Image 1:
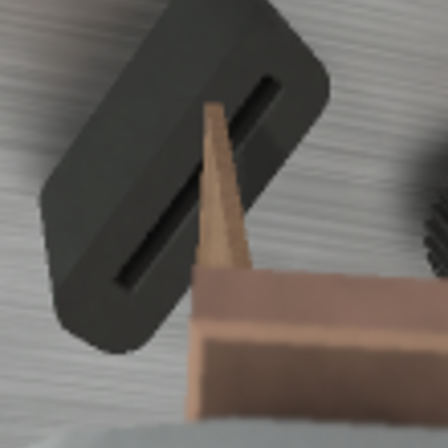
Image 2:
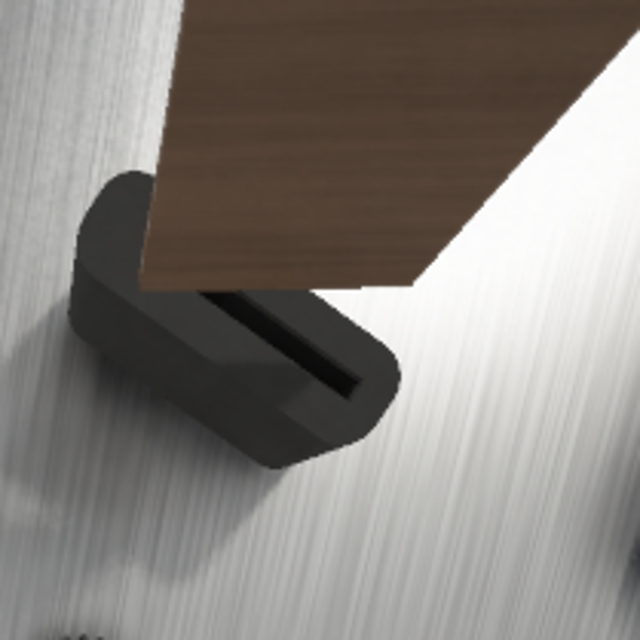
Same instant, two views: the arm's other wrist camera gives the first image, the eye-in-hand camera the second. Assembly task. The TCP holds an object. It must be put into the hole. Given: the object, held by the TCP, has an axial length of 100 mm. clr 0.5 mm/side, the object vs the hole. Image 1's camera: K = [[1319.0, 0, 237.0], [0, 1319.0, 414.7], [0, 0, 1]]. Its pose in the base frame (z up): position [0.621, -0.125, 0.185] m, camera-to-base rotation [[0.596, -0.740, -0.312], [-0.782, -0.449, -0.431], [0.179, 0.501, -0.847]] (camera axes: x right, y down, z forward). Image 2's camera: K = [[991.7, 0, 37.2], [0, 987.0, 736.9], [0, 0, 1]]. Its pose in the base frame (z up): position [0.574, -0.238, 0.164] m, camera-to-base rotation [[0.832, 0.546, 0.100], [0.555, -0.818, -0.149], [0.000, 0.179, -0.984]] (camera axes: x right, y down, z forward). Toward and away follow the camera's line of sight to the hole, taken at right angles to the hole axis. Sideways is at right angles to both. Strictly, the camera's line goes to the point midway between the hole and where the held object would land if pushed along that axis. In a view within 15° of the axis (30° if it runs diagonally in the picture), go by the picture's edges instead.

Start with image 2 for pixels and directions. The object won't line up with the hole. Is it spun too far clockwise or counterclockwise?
It's spun 34° too far counterclockwise.
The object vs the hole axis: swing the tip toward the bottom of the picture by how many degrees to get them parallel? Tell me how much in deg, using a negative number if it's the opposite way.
-6
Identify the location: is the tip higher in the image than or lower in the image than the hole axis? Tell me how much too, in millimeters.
Higher, 1.1 mm
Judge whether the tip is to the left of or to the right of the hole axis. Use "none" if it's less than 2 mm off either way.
none
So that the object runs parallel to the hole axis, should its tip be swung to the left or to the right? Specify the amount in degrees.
Left, 2°
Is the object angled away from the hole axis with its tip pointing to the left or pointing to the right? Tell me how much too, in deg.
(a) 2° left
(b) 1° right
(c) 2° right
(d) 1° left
c
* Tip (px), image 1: [206, 234]
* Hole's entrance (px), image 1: [197, 187]
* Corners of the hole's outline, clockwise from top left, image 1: [266, 75], [283, 87], [131, 292], [114, 281]
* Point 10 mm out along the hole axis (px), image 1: [207, 212]
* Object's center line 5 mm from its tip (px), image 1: [208, 250]
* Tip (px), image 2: [273, 282]
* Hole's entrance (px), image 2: [254, 318]
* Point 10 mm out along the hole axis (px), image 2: [269, 302]
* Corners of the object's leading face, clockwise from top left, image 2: [138, 276], [410, 273], [410, 288], [138, 292]
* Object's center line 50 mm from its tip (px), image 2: [388, 62]
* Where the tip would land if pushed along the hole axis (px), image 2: [249, 311]
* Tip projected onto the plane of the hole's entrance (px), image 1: [189, 192]
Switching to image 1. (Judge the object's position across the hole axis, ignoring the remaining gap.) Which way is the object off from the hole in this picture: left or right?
left
